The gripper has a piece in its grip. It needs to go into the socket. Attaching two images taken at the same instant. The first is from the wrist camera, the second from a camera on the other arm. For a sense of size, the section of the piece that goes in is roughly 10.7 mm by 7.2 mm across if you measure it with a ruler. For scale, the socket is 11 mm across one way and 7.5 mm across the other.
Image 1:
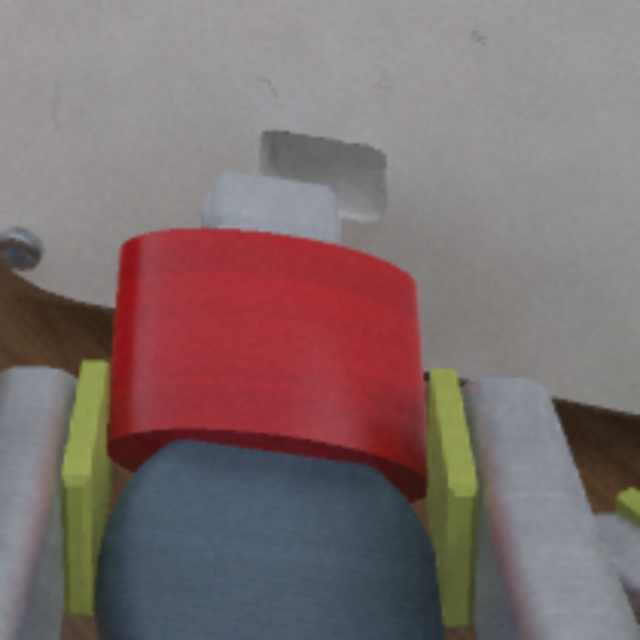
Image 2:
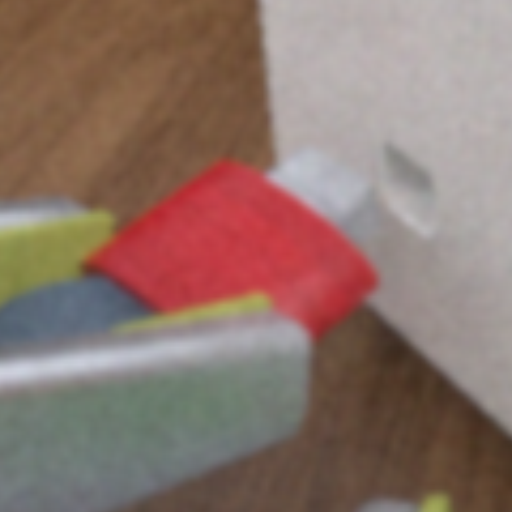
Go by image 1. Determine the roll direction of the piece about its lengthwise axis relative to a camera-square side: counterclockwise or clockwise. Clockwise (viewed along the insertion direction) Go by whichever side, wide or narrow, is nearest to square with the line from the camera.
clockwise
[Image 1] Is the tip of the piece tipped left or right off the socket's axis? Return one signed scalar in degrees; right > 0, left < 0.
-15
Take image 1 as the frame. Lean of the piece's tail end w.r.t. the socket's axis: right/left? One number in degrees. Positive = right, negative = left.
15
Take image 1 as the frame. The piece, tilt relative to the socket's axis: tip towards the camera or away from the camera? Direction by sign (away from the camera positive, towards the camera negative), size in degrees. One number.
-12
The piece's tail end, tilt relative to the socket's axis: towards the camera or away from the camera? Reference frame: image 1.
away
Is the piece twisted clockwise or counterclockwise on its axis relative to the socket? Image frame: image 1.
clockwise
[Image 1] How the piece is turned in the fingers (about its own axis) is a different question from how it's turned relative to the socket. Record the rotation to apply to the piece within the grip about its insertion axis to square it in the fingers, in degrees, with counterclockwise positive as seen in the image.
+13°
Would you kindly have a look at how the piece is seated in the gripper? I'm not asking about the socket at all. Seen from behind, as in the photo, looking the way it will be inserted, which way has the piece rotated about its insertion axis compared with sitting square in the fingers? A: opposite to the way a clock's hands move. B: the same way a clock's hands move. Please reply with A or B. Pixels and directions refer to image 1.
B
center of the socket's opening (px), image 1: (320, 175)
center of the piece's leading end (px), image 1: (269, 202)
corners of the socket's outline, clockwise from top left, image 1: (260, 130), (387, 152), (380, 221), (256, 198)
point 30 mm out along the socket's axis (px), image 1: (245, 425)
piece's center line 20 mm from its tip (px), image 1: (269, 416)
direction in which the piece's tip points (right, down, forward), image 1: [0.06, -0.70, 0.71]
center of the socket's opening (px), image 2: (407, 189)
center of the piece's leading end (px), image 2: (343, 186)
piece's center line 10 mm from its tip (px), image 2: (271, 242)
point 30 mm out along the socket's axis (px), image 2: (130, 279)
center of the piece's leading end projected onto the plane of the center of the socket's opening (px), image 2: (390, 171)
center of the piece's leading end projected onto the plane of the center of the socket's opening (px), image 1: (282, 162)
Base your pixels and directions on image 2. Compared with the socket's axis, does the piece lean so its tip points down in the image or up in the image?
up
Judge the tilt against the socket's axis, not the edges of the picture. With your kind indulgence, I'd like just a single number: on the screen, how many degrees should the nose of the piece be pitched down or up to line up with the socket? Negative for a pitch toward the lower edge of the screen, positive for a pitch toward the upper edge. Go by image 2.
-19°
